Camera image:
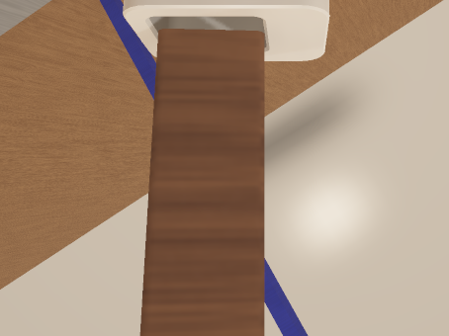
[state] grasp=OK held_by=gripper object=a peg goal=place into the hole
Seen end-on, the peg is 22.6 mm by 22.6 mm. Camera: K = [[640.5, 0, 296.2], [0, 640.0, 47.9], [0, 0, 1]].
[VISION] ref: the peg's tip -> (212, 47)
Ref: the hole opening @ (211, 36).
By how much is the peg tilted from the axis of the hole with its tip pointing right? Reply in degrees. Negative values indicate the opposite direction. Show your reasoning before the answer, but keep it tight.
Tip at (212, 47)
50 mm back along its center line: (205, 280)
If it were straight, that would be at (202, 280)
The difference has a component of 3.1 px right
At about 4.97 px/mm, that's 3.1 / 4.97 = 0.6 mm
Its tail end leans asin(0.6 / 50) = 1° that way, so its tip points left
Final answer: -1

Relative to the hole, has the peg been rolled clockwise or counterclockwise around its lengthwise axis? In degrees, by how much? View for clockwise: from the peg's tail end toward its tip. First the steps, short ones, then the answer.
Across its tip, its midline runs from (161, 46) to (261, 48)
Matched to the hole, that would run from (162, 48) to (261, 46)
So it's rolled about 6° clockwise
Final answer: 6° clockwise

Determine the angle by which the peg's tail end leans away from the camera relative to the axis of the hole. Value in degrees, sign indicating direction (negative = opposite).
-2

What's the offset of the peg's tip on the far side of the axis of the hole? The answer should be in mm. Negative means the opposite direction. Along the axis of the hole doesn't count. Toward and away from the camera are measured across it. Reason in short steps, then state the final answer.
Tip at (212, 47), hole at (211, 36)
Gap along the axis ≈ 1.5 mm
Pushed straight in, it lands at (212, 41)
Its miss has a component of 5.2 px farther from the camera
Scale that way ≈ 1.4 px/mm
Offset = 5.2 / 1.4 = 3.7 mm
Final answer: 3.7

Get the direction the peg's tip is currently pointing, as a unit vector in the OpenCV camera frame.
[-0.02, -0.94, 0.34]

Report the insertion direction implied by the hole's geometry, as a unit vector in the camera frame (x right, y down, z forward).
[0.00, -0.95, 0.31]

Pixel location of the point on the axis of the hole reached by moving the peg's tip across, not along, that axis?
(211, 42)

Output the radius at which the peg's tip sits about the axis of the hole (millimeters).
3.8
